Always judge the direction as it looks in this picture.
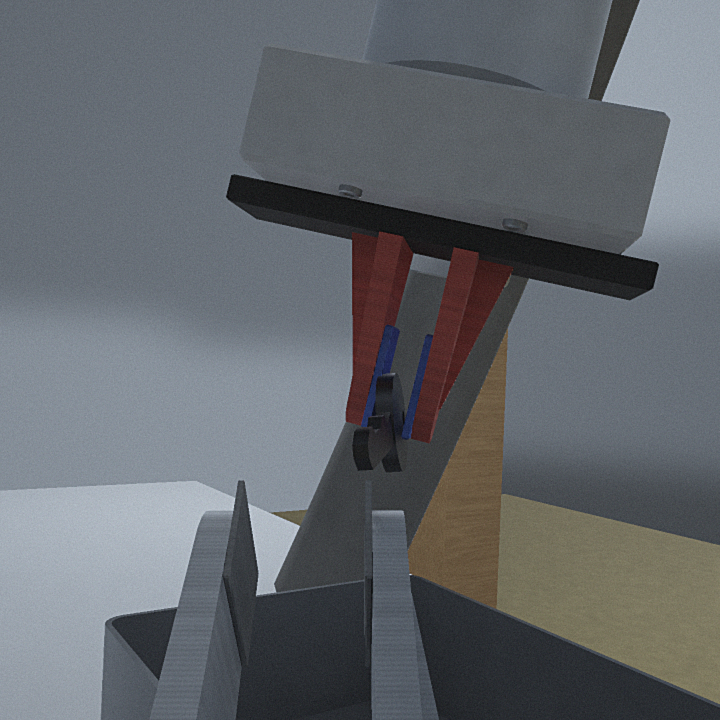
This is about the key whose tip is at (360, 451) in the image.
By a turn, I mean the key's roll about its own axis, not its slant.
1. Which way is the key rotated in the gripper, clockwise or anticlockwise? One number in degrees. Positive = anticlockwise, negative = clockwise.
19

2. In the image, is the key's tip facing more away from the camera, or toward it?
toward

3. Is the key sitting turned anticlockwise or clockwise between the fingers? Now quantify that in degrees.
anticlockwise, 19°
